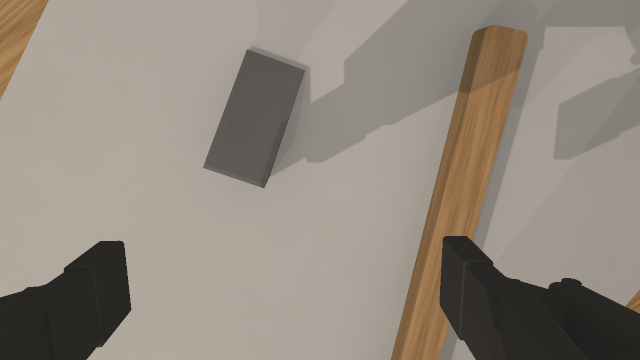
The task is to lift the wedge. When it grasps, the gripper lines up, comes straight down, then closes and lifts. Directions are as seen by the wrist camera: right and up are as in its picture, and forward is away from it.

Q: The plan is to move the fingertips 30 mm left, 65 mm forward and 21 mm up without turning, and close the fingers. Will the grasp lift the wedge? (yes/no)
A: no
